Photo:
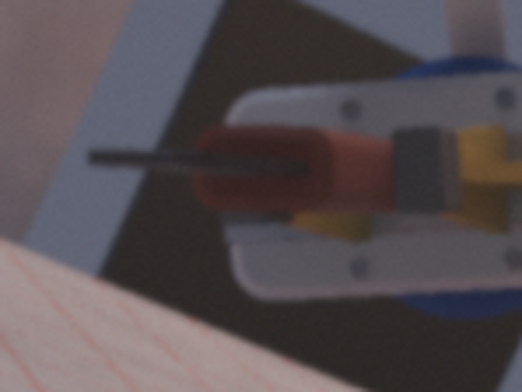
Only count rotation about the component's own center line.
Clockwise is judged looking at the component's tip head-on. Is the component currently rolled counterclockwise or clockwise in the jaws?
Clockwise
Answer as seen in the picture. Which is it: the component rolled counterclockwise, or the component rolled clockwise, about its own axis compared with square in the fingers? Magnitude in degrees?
Clockwise, 4.9°
